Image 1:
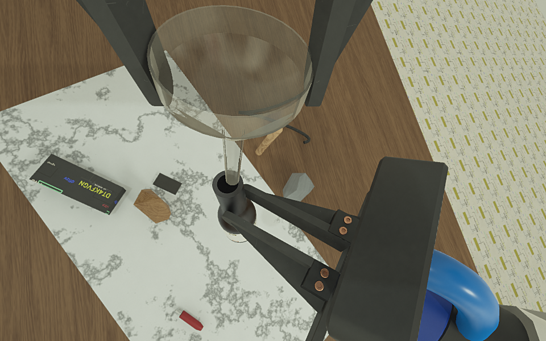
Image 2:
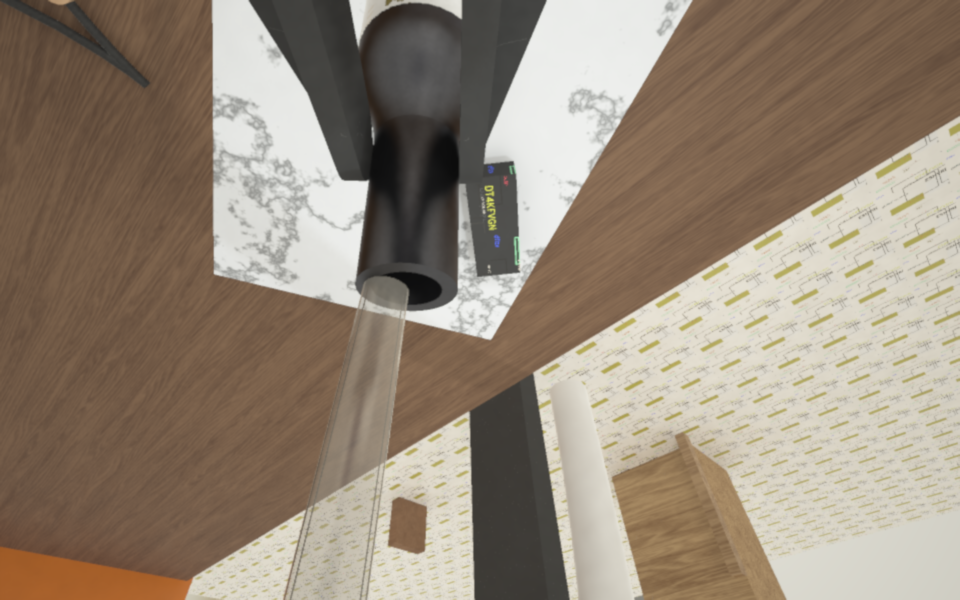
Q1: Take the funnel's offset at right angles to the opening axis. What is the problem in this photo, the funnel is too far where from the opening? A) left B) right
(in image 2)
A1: A
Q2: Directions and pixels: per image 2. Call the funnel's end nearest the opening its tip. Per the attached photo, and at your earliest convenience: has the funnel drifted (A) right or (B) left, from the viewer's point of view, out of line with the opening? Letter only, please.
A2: B
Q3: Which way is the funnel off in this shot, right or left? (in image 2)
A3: It's off to the left.
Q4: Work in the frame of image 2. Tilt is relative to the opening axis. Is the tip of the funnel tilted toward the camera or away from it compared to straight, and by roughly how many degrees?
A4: Away from the camera, 5°
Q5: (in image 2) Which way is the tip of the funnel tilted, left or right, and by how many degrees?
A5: Right, 4 degrees
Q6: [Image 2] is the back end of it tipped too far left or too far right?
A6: left
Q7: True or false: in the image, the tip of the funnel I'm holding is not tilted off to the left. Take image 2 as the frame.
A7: True
